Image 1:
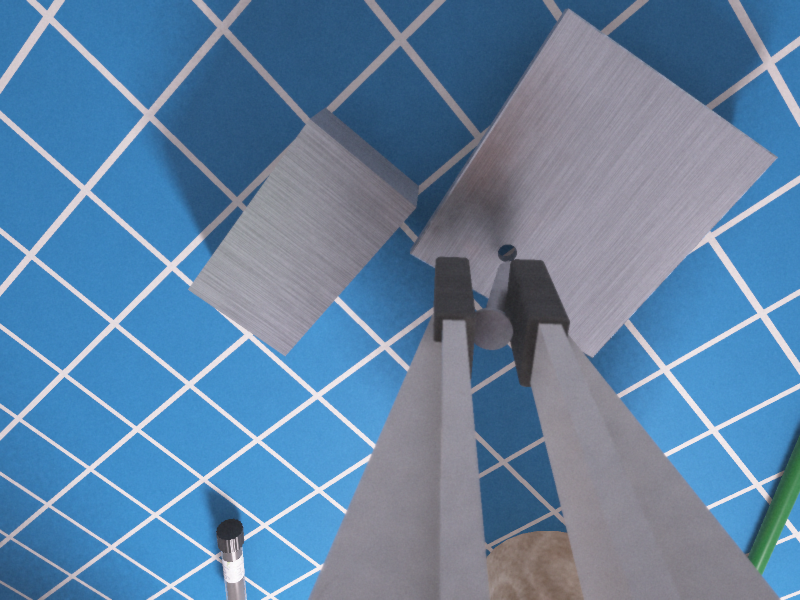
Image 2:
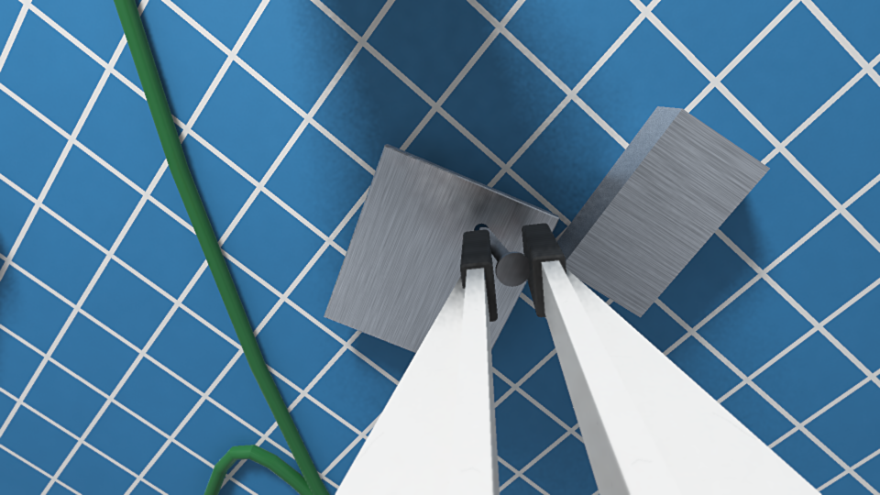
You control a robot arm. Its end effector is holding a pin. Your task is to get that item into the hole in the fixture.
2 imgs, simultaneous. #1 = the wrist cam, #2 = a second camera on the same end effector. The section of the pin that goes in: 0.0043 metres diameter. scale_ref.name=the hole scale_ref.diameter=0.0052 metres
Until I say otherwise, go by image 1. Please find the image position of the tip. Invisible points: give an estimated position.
(508, 261)
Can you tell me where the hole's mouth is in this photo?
(507, 253)
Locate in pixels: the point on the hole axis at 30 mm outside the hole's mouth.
(522, 303)
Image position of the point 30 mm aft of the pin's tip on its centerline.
(495, 309)
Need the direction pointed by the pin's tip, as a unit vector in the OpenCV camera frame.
[0.27, -0.42, 0.87]
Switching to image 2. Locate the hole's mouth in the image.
(481, 230)
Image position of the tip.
(480, 228)
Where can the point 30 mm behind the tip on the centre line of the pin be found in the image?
(503, 257)
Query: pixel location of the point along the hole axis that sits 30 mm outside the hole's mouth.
(482, 260)
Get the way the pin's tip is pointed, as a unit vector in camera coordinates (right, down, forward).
[-0.13, -0.31, 0.94]
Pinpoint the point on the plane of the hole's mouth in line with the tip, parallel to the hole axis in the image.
(480, 226)
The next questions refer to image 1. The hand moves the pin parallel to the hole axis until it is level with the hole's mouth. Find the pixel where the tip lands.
(507, 258)
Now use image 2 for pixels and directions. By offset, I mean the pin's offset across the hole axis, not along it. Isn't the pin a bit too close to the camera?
Yes
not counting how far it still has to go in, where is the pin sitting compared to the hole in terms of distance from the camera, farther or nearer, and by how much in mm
nearer, 1.5 mm
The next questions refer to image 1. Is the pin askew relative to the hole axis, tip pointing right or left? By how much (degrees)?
Right, 11 degrees
